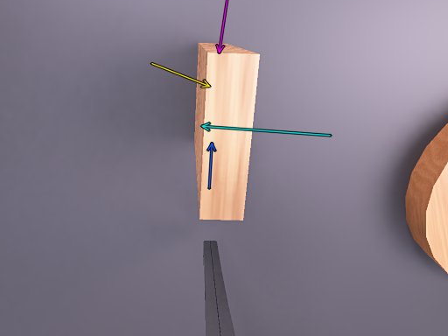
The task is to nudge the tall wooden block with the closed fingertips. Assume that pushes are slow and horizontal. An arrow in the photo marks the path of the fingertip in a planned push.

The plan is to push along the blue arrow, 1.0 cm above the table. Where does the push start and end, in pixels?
From (209, 188) to (211, 143)

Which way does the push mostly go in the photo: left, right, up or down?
up

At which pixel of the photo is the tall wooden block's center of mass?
(216, 112)

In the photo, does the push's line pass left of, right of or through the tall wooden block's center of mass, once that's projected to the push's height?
Through it

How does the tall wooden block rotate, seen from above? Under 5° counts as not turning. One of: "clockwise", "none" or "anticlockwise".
none
